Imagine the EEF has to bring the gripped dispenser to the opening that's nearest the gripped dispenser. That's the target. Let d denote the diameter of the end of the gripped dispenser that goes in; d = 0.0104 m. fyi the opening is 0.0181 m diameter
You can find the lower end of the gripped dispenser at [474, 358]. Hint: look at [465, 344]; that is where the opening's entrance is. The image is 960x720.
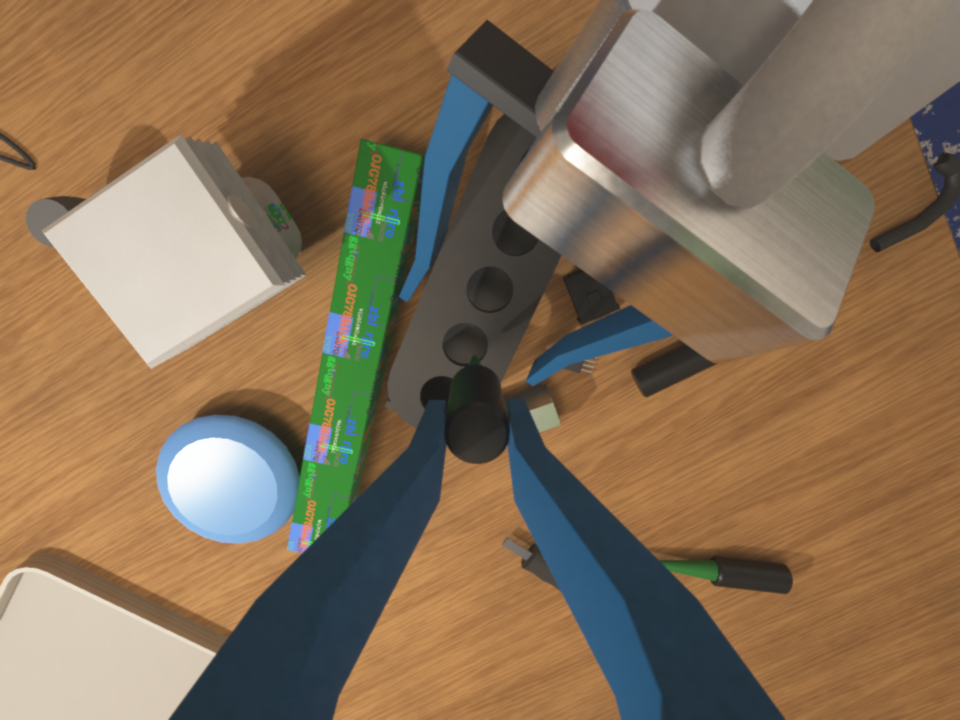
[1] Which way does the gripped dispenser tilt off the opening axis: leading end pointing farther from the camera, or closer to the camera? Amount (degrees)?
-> 4.1 degrees farther
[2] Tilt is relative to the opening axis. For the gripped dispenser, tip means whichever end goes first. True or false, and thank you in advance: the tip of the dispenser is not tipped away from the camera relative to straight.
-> False
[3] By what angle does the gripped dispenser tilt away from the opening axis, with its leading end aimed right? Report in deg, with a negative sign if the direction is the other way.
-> -0.5
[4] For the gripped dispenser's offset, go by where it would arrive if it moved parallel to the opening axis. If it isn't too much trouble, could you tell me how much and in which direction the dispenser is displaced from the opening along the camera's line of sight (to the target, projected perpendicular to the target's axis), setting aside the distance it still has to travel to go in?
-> 1.8 mm away from the camera
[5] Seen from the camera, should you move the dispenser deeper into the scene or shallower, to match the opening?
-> Shallower
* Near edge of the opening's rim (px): [466, 322]
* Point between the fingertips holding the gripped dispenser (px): [476, 423]
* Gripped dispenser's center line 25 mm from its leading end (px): [475, 374]
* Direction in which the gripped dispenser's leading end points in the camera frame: [-0.01, -0.22, 0.98]
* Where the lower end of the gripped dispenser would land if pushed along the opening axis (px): [474, 349]
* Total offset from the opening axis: 4.3 mm
